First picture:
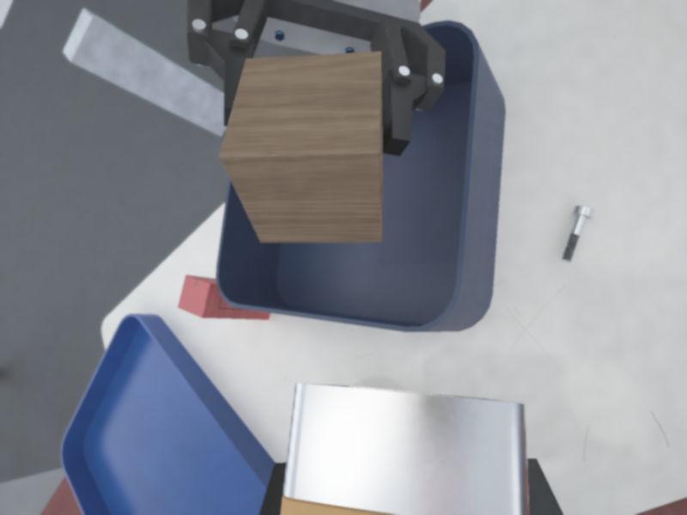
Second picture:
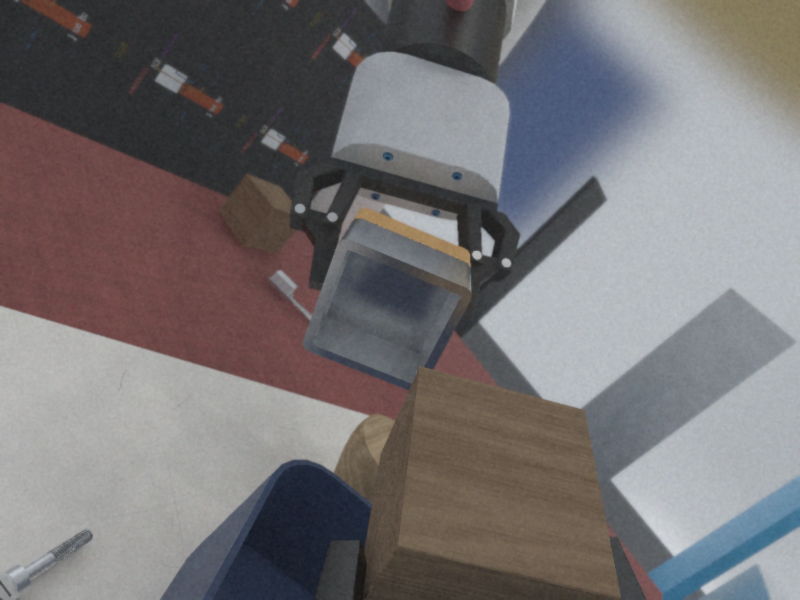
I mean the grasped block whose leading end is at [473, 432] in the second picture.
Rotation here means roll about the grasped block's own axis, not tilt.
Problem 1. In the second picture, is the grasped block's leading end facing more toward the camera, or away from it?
Away
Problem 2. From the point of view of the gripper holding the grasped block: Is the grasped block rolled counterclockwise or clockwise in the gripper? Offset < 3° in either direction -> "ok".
Clockwise
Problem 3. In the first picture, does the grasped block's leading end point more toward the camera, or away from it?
Toward
